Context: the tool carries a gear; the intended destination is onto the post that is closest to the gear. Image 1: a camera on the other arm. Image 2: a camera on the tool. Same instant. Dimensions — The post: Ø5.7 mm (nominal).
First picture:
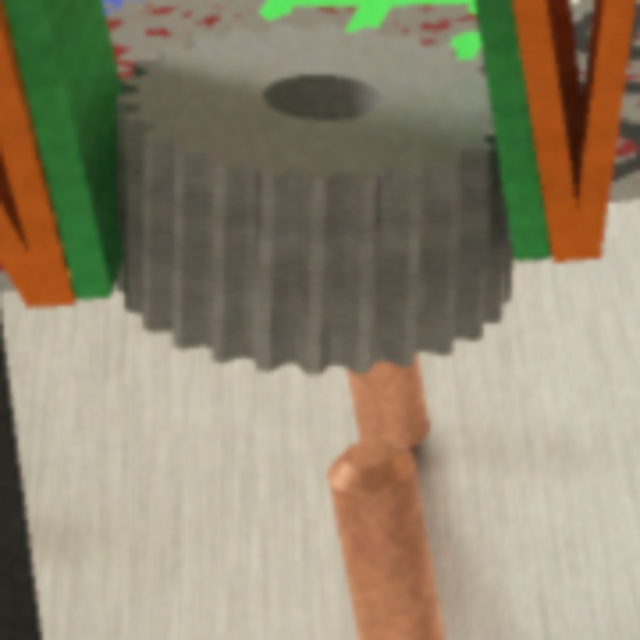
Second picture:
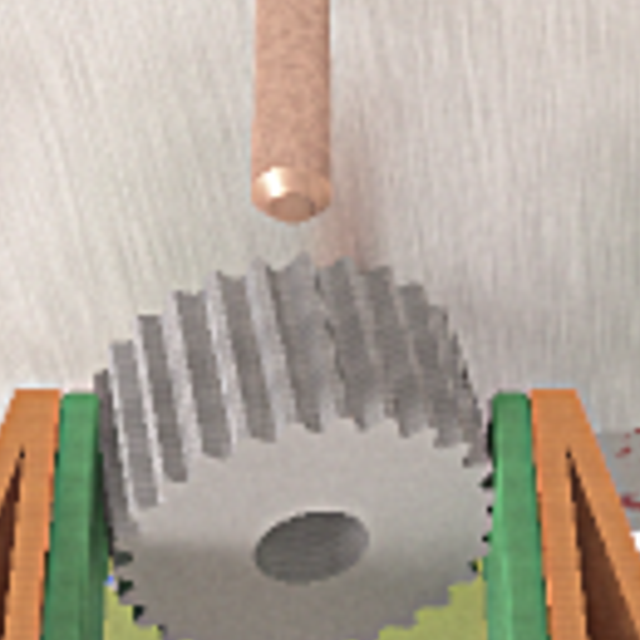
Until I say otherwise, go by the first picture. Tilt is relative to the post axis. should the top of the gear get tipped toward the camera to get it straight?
yes
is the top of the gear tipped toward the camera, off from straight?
no
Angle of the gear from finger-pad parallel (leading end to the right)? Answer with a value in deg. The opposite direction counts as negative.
-10
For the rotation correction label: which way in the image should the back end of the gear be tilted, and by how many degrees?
Left, 11°
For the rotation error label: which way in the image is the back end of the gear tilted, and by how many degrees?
Right, 11°
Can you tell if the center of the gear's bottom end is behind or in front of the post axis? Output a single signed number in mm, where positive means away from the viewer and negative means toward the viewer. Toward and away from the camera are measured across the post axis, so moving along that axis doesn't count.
-1.2
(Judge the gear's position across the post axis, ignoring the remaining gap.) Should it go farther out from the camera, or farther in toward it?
Farther out from the camera, 1.2 mm.
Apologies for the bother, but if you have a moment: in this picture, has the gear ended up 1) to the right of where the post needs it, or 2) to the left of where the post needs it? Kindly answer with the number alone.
2
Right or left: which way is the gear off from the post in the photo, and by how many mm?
Left, 1.3 mm
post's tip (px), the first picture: (368, 452)
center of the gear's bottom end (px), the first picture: (317, 284)
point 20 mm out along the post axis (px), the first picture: (319, 180)
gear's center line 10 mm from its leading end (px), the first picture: (321, 136)
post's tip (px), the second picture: (292, 207)
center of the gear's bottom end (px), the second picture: (276, 384)
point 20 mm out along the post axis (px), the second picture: (291, 456)
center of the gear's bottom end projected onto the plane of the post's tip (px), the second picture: (277, 221)
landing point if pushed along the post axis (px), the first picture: (350, 466)
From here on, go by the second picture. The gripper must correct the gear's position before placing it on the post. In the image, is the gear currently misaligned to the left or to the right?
To the left
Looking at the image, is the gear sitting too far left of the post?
Yes
